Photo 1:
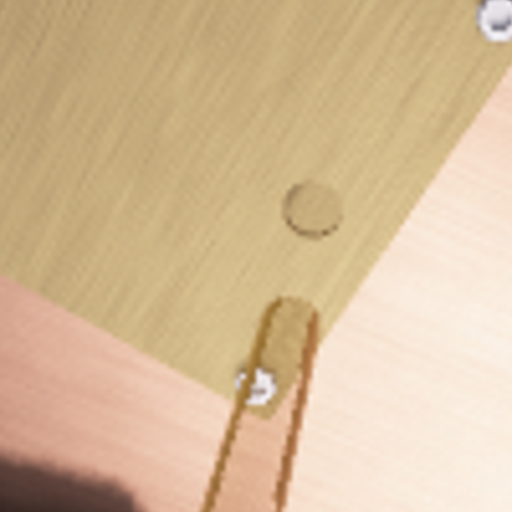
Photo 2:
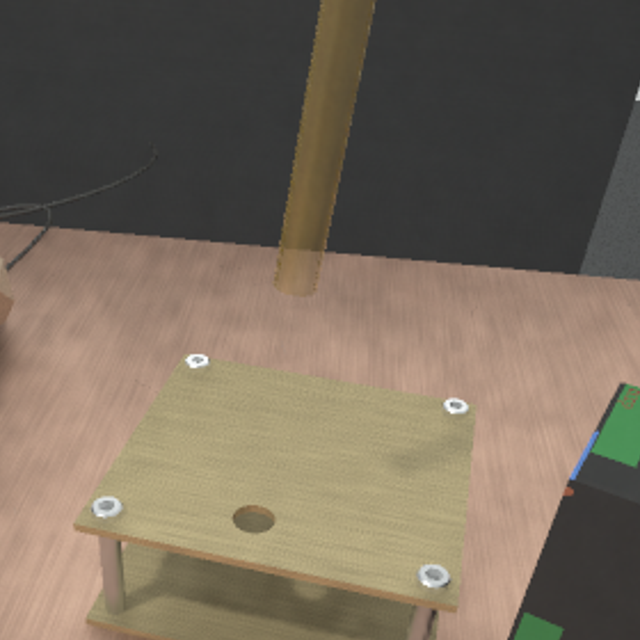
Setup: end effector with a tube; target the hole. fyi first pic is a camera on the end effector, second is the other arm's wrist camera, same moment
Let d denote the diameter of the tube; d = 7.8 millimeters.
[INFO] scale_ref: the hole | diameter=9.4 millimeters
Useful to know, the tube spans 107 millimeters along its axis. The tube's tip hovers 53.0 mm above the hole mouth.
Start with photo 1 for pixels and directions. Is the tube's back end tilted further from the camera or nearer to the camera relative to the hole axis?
Nearer
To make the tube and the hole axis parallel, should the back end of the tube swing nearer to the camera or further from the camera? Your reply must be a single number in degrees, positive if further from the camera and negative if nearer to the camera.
6.3
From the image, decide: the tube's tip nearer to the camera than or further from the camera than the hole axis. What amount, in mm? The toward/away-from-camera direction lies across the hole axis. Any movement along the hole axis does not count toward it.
Nearer, 5 mm
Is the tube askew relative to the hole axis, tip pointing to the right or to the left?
Right
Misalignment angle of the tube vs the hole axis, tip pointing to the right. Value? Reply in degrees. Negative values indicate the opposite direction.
2.4
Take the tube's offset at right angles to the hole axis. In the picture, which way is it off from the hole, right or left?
left
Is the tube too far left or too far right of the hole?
left
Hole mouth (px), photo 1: [313, 209]
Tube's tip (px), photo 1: [290, 326]
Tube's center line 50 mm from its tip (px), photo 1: [247, 493]
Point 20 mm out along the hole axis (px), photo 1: [307, 260]
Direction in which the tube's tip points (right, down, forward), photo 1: [0.05, -0.49, 0.87]
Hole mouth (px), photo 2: [253, 519]
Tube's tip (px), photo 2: [294, 287]
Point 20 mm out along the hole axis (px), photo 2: [258, 444]
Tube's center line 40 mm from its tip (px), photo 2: [343, 29]
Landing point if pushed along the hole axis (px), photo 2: [275, 513]
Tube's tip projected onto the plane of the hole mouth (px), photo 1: [309, 177]
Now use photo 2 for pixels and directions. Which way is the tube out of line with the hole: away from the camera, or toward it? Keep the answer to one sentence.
It is out of line away from the camera.
